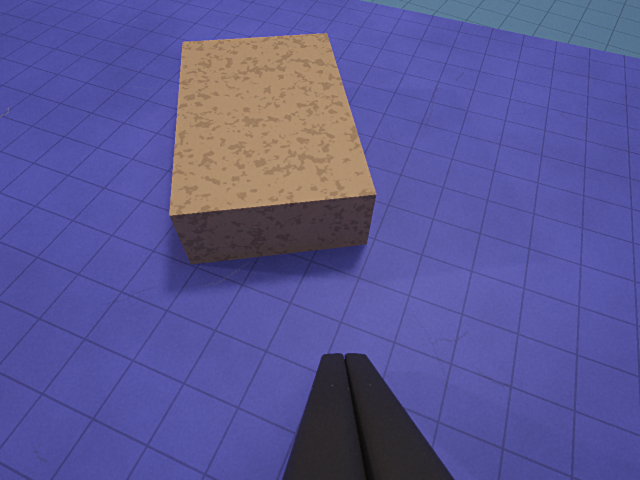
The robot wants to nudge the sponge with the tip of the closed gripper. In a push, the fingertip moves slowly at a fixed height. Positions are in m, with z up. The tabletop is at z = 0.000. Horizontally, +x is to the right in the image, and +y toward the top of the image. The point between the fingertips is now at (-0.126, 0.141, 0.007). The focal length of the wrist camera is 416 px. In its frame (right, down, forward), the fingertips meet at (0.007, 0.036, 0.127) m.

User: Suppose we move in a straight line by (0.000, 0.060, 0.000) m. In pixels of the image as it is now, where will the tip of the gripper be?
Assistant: (337, 207)

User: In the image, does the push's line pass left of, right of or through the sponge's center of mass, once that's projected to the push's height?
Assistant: Right of it

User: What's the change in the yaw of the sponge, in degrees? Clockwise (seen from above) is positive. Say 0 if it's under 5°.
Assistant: -6

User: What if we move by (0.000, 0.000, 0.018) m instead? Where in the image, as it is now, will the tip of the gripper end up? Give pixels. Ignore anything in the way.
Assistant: (348, 334)

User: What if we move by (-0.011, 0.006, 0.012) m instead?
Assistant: (308, 322)

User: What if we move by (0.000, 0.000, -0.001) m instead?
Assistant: (343, 359)
